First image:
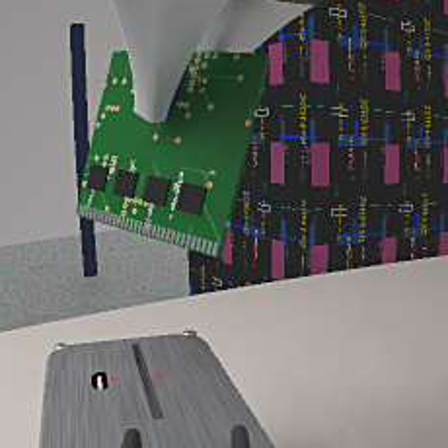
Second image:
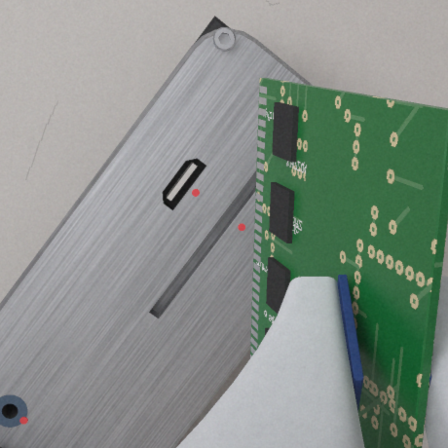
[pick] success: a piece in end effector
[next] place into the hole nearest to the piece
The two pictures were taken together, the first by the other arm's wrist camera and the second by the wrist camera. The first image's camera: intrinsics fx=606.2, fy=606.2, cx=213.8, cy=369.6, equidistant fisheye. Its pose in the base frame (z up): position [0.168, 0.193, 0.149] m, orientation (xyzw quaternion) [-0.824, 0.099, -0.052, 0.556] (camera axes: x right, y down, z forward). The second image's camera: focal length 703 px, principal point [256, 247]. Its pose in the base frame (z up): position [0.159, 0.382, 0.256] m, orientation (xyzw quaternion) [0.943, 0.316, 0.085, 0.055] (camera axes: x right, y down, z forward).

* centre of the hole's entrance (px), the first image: [145, 375]
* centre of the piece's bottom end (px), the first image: [140, 234]
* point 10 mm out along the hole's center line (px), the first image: [143, 346]
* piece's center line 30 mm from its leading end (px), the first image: [161, 138]
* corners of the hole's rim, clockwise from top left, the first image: [130, 344], [139, 343], [164, 418], [153, 420]
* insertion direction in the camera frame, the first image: [0.02, 0.93, 0.38]
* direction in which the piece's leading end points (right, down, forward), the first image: [-0.23, 0.93, 0.27]
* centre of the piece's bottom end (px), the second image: [257, 243]
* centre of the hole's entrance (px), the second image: [228, 217]
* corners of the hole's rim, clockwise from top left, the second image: [299, 113], [309, 120], [158, 319], [148, 312]
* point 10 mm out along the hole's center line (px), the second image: [231, 221]
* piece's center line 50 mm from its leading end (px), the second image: [391, 345]
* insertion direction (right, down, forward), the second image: [-0.13, -0.16, 0.98]
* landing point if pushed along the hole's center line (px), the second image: [234, 216]
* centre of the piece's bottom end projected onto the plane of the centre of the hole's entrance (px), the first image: [148, 374]

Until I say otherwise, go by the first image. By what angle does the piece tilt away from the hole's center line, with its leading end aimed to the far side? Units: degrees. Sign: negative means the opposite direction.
-4

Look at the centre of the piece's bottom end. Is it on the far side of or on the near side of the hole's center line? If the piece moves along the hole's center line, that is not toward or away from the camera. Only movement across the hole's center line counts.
far side

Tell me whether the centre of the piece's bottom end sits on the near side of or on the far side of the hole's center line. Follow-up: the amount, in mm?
far side, 1.2 mm

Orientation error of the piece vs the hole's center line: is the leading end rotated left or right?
left

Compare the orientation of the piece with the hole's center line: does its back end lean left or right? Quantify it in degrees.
right, 15°

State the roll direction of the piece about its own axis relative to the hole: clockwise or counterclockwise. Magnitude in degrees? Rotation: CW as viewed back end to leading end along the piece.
counterclockwise, 38°

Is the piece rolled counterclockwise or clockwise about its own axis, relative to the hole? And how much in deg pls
counterclockwise, 38°

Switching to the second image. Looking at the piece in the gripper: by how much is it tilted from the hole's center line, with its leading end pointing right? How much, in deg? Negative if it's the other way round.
-14

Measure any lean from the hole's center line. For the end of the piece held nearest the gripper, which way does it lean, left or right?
right
